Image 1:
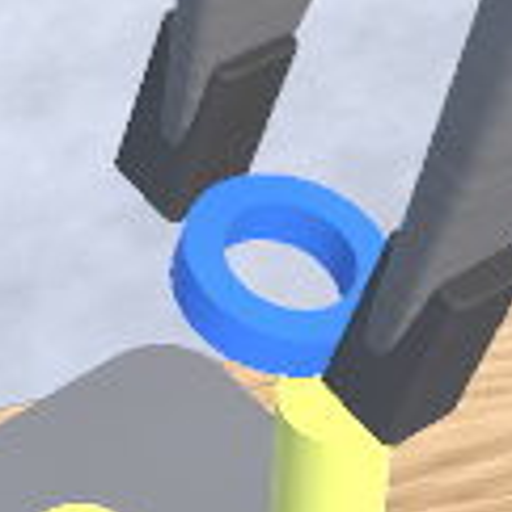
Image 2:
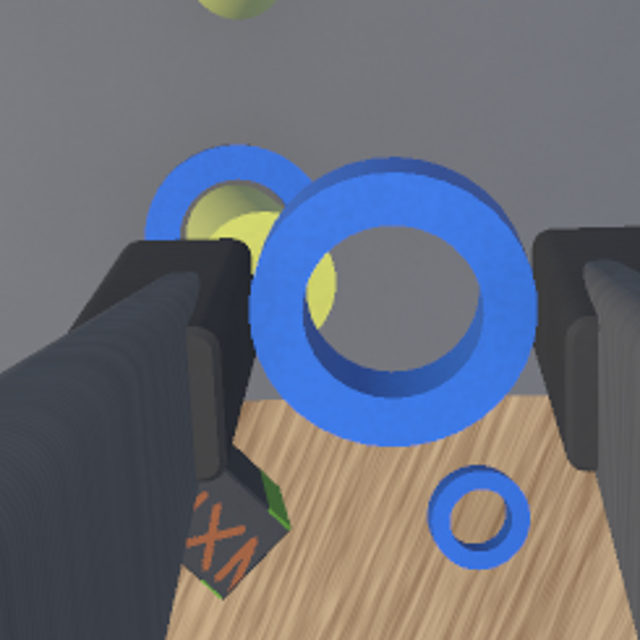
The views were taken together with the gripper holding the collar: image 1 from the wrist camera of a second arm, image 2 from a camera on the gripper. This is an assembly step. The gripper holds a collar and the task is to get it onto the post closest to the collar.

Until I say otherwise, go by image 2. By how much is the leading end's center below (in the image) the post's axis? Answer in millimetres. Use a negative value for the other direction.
-0.1
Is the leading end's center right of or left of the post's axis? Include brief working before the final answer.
Leading end at [392, 290], post at [264, 283]
Gap along the axis ≈ 7.5 mm
Pushed straight on, it lands at [380, 280]
Its miss has a component of 115.5 px right
Scale that way ≈ 11.09 px/mm
Offset = 115.5 / 11.09 = 10.4 mm
=> Right
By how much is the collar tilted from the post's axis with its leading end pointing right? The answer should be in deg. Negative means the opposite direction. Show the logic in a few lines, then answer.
Leading end at [392, 290]
10 mm back along its center line: [393, 328]
If it were straight, that would be at [412, 305]
The difference has a component of 18.6 px left
At about 12.66 px/mm, that's 18.6 / 12.66 = 1.5 mm
Its tail end leans asin(1.5 / 10) = 9° that way, so its leading end points right
=> 9
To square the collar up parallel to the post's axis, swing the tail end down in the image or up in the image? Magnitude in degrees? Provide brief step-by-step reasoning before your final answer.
Leading end at [392, 290]
10 mm back along its center line: [393, 328]
If it were straight, that would be at [412, 305]
The difference has a component of 23.5 px down in the image
At about 12.73 px/mm, that's 23.5 / 12.73 = 1.8 mm
Its tail end leans asin(1.8 / 10) = 10° that way, so its leading end points up in the image
=> 10° up
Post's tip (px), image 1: [336, 394]
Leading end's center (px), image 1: [274, 291]
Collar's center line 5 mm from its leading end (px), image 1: [287, 262]
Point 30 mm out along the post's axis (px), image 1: [351, 208]
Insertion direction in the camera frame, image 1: [0.04, 0.70, 0.72]
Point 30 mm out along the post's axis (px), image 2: [292, 332]
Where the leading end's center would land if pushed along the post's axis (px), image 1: [272, 335]
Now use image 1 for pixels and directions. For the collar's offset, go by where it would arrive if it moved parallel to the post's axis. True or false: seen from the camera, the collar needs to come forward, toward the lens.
True
